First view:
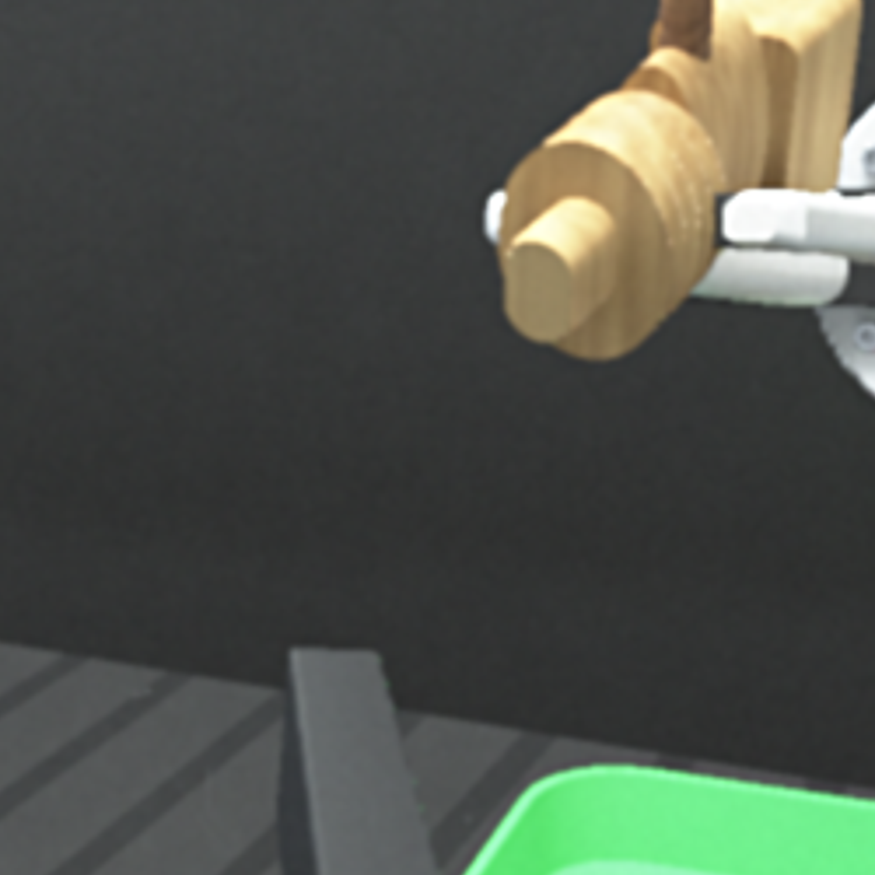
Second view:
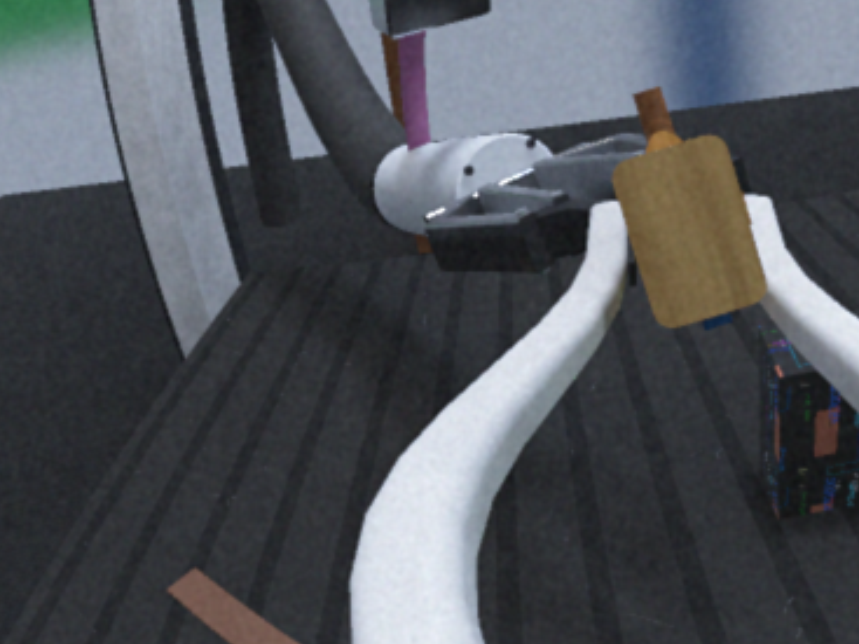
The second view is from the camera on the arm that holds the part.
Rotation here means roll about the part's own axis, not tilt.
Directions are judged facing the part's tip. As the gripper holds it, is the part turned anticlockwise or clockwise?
Clockwise
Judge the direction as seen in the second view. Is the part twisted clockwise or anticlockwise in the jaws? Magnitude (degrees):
14.7 degrees anticlockwise
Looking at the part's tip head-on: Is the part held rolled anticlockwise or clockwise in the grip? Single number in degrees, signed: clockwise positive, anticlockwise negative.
14.7
